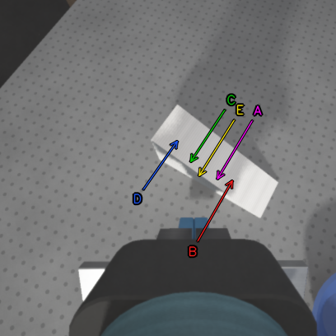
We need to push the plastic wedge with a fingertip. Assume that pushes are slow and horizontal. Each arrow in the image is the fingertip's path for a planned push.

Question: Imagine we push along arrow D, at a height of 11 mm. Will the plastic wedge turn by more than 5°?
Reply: Yes
